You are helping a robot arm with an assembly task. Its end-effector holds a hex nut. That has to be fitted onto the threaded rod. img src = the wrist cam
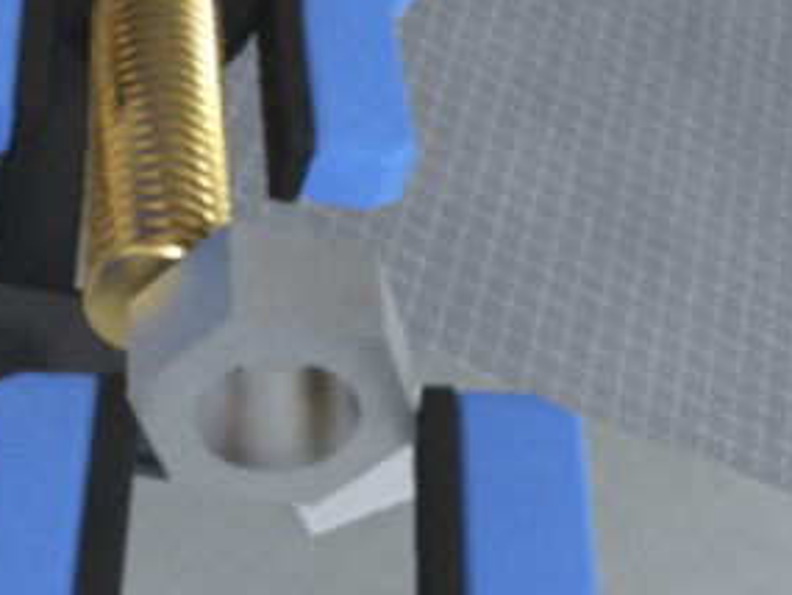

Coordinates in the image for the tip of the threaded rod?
[158, 306]
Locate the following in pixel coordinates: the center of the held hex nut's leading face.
[270, 318]
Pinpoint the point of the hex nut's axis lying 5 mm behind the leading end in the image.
[274, 375]
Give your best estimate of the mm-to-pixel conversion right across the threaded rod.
15.5
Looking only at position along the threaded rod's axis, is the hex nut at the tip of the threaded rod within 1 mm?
yes
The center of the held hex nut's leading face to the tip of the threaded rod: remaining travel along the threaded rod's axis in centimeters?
0.08 cm
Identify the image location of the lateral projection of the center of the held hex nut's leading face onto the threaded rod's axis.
[158, 315]
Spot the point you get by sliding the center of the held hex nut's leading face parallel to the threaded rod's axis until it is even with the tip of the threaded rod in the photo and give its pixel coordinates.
[270, 309]
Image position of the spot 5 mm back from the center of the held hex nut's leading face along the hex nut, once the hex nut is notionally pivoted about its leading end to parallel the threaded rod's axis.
[275, 374]
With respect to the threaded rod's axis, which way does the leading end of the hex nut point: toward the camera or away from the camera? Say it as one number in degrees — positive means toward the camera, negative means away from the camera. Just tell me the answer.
+1
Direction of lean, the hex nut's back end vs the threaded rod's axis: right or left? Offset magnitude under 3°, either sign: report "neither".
neither
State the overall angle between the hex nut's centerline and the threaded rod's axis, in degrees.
1
